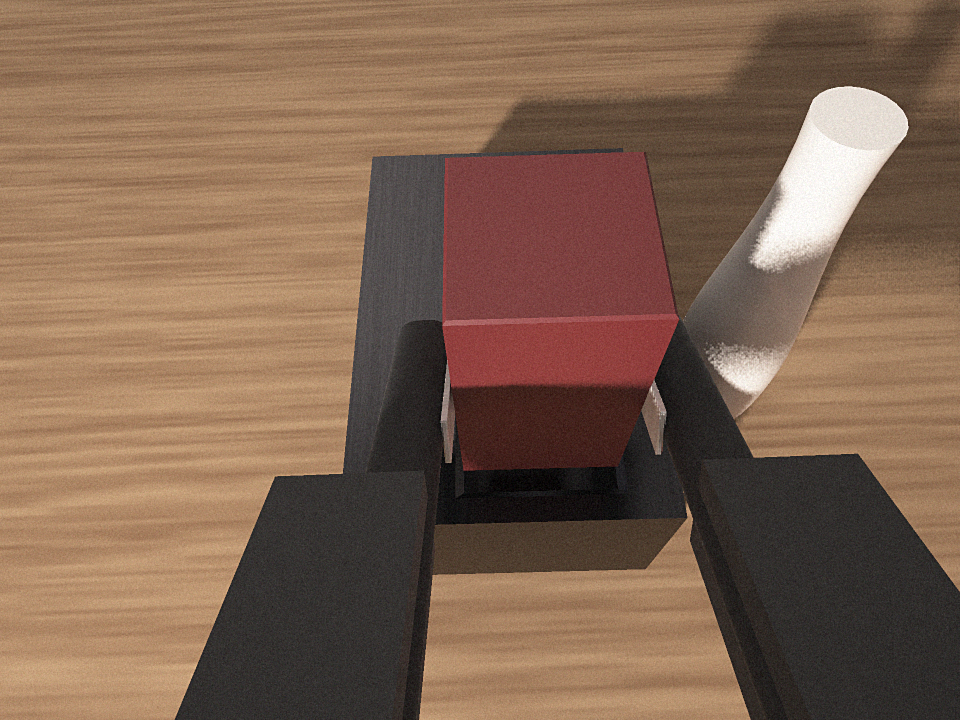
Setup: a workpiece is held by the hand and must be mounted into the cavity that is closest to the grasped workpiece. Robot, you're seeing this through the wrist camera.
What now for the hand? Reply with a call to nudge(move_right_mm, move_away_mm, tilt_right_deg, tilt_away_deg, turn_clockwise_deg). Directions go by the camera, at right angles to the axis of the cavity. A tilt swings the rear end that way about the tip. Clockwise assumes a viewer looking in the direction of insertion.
nudge(0.6, 0.1, 0, 0, 0)
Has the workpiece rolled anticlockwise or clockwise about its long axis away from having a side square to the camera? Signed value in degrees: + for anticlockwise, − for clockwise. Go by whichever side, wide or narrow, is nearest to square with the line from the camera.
8
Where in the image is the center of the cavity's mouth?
[536, 417]
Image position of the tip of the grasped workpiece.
[536, 400]
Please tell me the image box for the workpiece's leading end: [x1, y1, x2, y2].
[465, 339, 614, 469]
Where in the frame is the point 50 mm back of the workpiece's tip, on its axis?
[547, 277]
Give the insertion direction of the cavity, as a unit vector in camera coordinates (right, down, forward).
[0.02, 0.49, 0.87]
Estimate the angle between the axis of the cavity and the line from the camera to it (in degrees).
25 degrees
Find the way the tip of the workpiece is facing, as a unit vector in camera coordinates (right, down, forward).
[0.02, 0.49, 0.87]
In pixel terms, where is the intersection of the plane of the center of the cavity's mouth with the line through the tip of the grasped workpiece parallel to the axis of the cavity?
[534, 417]
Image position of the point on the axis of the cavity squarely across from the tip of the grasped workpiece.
[538, 400]
